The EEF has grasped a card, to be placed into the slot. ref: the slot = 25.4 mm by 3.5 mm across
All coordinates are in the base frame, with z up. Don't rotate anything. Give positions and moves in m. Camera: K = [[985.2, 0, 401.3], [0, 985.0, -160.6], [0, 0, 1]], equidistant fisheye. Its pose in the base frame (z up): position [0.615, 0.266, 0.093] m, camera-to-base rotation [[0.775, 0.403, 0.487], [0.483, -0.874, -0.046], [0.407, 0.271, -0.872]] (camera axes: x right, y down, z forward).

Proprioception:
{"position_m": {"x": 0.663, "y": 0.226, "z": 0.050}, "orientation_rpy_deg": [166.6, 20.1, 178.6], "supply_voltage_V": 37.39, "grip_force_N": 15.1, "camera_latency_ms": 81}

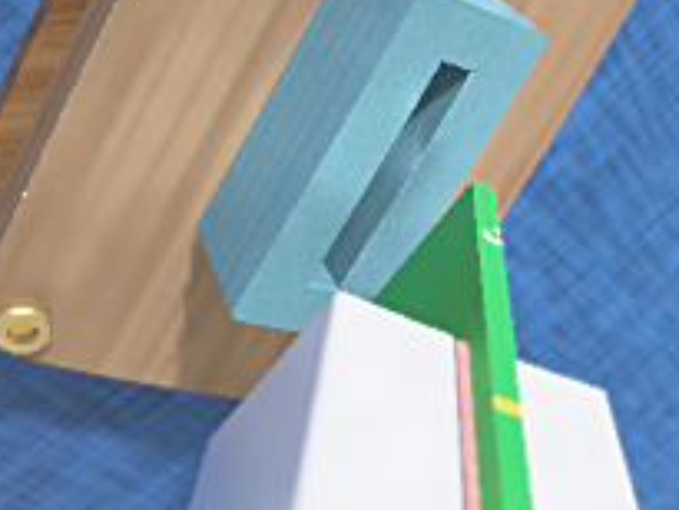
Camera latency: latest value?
81 ms
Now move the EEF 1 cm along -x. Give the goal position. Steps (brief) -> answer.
Now at {"x": 0.663, "y": 0.226, "z": 0.050}
Move by {"x": -0.010, "y": 0.000, "z": 0.000}
x: 0.663 - 0.010 = 0.653
y: 0.226 + 0.000 = 0.226
z: 0.050 + 0.000 = 0.050
=> {"x": 0.653, "y": 0.226, "z": 0.050}
